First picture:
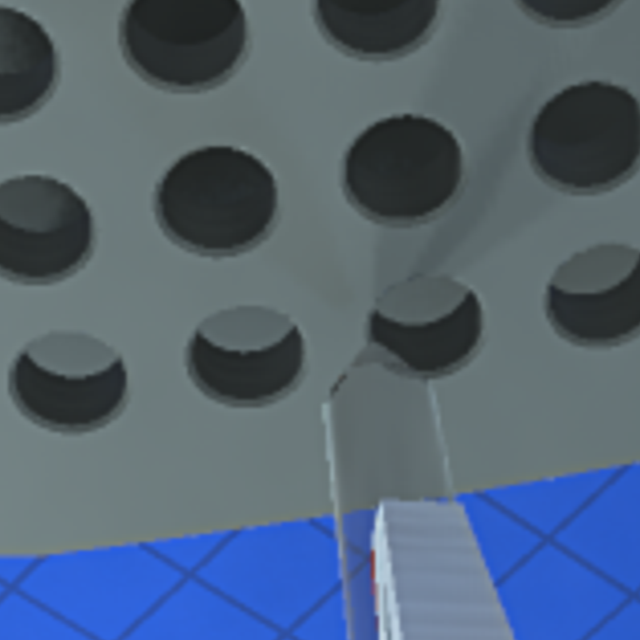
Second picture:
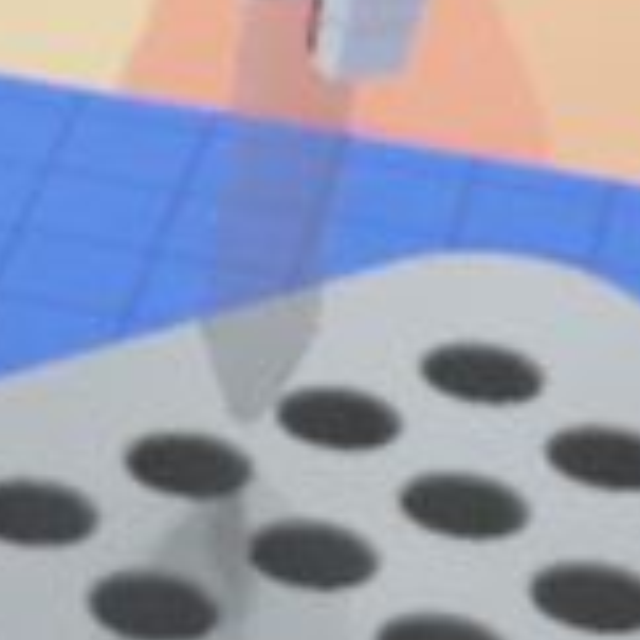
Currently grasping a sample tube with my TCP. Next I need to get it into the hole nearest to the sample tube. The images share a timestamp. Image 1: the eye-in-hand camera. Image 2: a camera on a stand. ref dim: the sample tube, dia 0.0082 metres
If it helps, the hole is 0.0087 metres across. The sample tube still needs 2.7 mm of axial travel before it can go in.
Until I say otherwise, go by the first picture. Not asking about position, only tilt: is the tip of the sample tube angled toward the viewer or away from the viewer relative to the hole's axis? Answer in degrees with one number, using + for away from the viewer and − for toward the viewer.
0
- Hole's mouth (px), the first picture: (427, 327)
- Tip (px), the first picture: (372, 354)
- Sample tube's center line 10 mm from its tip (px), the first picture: (383, 430)
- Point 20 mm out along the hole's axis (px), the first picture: (458, 482)
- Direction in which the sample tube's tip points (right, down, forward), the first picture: [0.03, -0.33, 0.94]
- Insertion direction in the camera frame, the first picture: [0.02, -0.33, 0.94]
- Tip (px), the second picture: (243, 417)
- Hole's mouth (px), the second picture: (188, 464)
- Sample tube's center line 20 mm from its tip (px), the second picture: (283, 162)
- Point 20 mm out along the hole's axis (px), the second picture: (224, 210)
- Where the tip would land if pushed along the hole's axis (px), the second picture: (239, 450)
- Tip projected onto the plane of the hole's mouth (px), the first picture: (369, 335)

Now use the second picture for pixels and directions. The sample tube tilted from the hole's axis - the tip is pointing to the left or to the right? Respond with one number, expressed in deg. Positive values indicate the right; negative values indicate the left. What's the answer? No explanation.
0

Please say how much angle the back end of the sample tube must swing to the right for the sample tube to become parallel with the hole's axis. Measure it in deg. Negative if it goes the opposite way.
0
